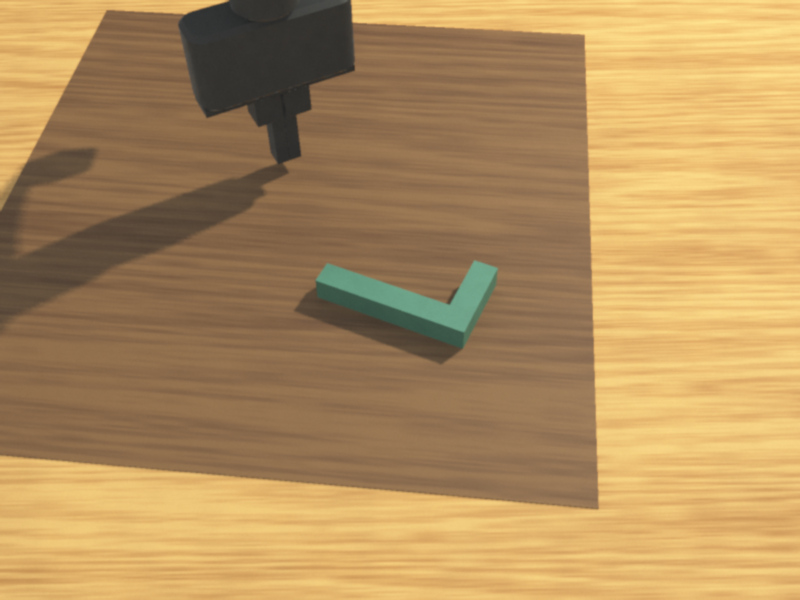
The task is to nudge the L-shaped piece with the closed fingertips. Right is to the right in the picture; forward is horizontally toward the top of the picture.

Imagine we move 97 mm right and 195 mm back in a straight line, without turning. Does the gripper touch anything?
Yes
